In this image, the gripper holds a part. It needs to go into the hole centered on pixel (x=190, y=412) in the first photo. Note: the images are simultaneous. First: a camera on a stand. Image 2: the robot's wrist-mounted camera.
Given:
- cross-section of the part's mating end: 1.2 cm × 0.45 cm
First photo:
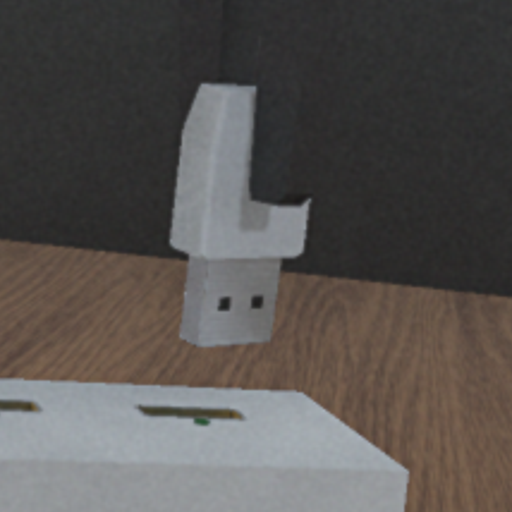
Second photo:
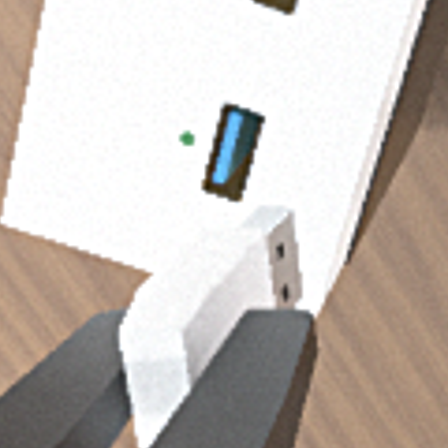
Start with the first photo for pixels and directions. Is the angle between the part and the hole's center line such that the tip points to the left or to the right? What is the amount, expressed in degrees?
1° left

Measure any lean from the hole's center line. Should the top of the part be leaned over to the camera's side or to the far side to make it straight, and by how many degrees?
To the far side, 4 degrees.

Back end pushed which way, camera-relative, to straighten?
Away from the camera.

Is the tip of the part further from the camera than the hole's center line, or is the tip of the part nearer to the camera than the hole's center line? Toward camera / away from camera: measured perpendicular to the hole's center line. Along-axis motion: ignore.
further

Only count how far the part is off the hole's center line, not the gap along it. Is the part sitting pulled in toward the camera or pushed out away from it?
Pushed out away from the camera, 11.3 mm.

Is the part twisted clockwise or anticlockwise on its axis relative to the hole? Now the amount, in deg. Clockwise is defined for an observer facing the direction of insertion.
21° anticlockwise

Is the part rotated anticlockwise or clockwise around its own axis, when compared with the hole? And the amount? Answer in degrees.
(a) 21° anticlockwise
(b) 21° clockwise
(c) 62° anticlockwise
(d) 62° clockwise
a

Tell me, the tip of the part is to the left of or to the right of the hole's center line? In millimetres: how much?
3.5 mm right

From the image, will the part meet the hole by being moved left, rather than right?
Yes
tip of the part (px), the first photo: (225, 340)
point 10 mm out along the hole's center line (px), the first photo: (198, 334)
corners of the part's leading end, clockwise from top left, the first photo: (178, 338), (251, 333), (271, 342), (198, 348)
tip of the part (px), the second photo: (281, 251)
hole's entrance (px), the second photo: (232, 153)
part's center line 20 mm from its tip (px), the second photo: (214, 328)
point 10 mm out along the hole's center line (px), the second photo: (205, 186)
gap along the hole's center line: 7.5 mm
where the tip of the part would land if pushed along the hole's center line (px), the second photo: (298, 224)
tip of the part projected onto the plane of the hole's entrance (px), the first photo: (219, 396)

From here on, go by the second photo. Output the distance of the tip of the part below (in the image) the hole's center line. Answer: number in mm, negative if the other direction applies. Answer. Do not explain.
9.6

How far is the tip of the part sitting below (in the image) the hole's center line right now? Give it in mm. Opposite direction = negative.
9.6
